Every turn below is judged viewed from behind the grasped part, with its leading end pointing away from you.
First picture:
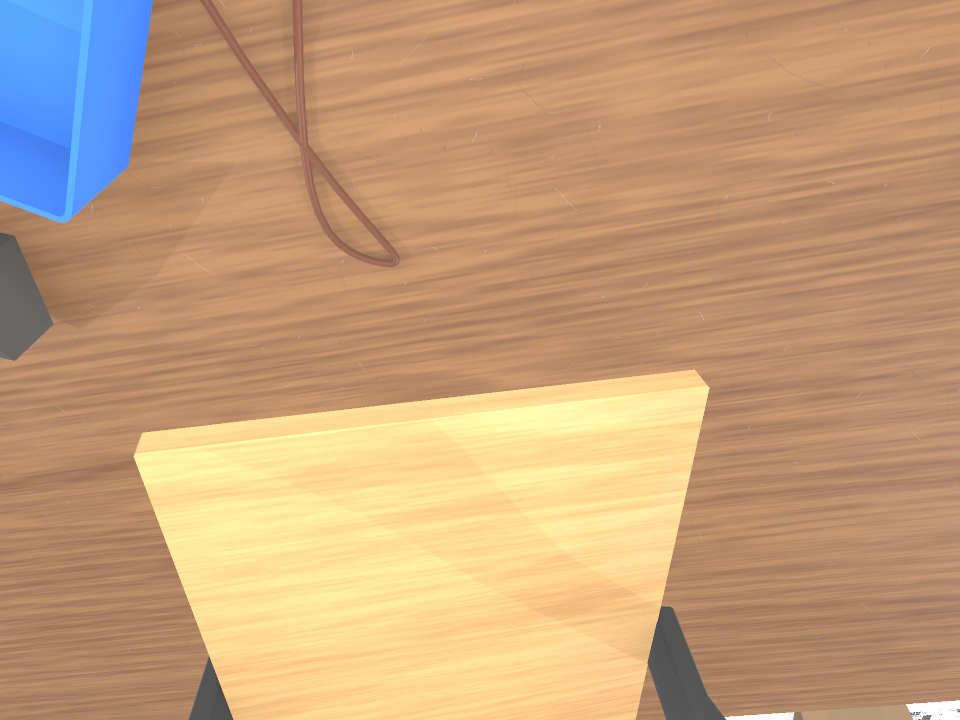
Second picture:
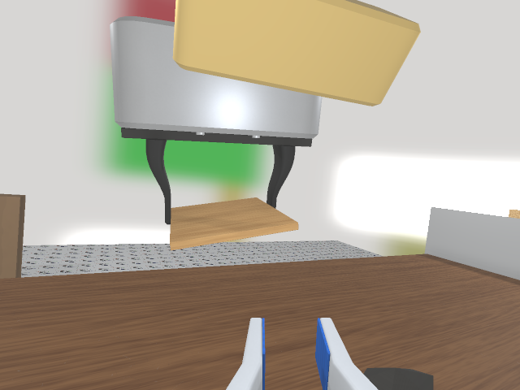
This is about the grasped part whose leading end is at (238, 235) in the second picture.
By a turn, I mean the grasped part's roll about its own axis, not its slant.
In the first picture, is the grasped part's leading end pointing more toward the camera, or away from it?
toward
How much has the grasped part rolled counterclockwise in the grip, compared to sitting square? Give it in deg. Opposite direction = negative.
-6
